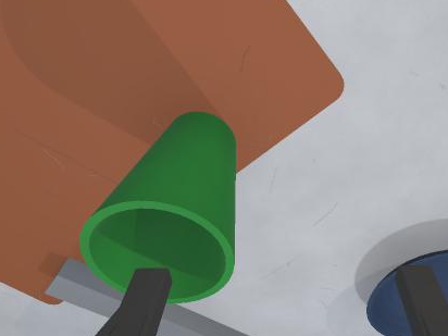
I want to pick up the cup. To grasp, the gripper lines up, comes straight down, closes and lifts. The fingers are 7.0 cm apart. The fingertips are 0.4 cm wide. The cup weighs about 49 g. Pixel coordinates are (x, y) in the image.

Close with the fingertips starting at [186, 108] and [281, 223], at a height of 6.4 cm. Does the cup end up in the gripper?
No.
